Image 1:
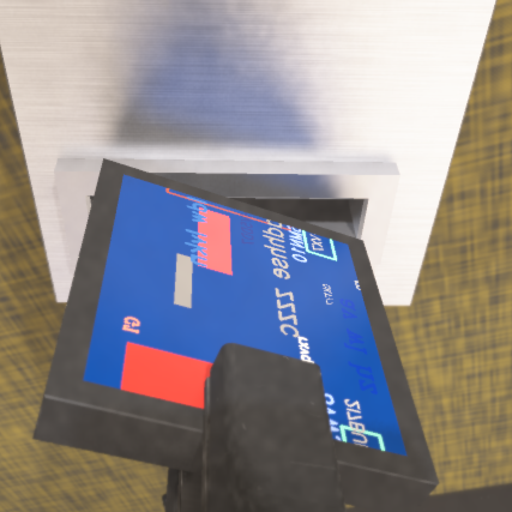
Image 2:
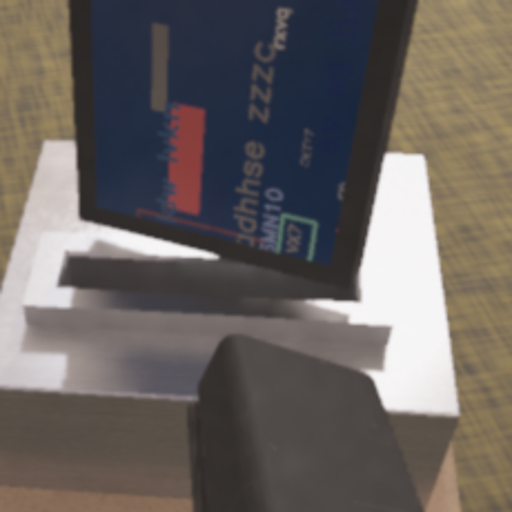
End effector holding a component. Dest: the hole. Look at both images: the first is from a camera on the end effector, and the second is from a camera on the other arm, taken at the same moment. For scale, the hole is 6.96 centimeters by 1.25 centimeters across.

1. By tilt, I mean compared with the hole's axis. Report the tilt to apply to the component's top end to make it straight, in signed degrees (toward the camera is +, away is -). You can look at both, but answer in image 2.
+4.8°
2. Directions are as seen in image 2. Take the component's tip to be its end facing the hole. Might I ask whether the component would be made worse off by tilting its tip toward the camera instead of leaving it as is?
Yes
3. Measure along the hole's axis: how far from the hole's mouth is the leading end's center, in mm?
5.7 mm
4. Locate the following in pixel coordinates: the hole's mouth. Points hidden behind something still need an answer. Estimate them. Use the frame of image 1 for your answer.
(227, 220)
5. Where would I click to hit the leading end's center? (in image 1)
(232, 218)
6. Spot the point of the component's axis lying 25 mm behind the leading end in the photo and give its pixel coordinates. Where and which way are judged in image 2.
(224, 139)
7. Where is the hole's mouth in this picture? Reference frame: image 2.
(209, 275)
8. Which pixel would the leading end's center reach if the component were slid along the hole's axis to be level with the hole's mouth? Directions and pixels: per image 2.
(215, 263)
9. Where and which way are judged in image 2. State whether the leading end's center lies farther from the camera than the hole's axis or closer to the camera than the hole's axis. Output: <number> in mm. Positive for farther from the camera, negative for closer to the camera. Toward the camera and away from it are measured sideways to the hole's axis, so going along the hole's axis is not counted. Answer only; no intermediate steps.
4.6
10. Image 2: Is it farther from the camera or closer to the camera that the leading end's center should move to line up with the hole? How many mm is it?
4.6 mm closer
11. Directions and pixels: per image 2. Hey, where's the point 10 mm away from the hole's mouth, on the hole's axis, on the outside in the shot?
(211, 240)
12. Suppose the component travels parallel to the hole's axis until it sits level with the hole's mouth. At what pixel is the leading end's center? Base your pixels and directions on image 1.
(232, 205)
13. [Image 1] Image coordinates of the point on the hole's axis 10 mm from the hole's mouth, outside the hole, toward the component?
(227, 244)
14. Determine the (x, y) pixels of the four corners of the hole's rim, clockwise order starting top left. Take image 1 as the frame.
(89, 198), (364, 201), (357, 241), (95, 238)
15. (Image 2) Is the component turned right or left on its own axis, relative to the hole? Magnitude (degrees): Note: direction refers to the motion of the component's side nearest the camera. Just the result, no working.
19.1° left
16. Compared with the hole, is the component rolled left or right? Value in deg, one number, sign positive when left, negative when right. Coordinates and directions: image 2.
19.1
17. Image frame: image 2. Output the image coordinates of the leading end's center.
(216, 243)
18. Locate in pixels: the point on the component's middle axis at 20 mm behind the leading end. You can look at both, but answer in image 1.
(234, 263)
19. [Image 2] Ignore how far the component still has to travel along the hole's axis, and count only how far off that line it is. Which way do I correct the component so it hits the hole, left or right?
left
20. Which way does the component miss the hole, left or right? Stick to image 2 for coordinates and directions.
right
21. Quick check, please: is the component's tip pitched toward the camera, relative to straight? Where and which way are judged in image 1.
No
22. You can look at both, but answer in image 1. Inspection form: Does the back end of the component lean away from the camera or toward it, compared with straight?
The back end leans 4.8° toward the camera.
